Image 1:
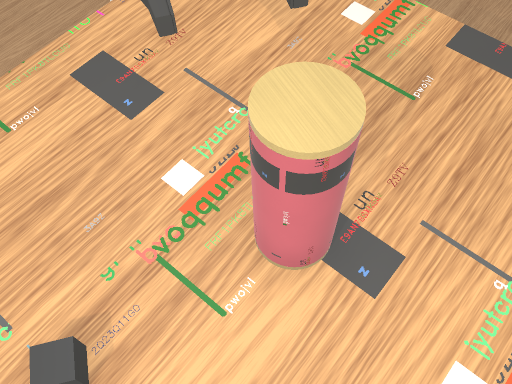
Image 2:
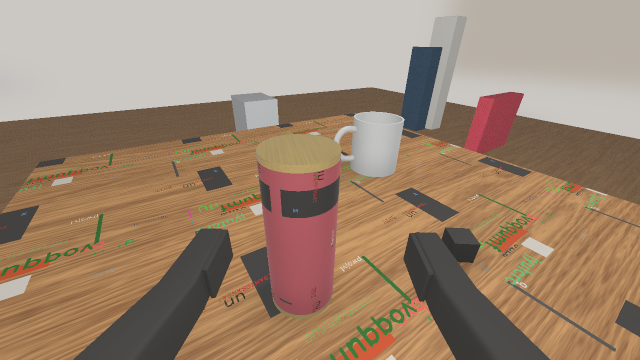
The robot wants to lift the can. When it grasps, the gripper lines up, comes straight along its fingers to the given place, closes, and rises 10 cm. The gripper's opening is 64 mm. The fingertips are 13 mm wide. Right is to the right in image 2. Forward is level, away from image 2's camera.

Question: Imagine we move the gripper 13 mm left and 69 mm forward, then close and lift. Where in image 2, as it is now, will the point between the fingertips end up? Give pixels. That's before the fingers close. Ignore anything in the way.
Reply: (297, 164)

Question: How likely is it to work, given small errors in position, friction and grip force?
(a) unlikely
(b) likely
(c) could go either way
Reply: c
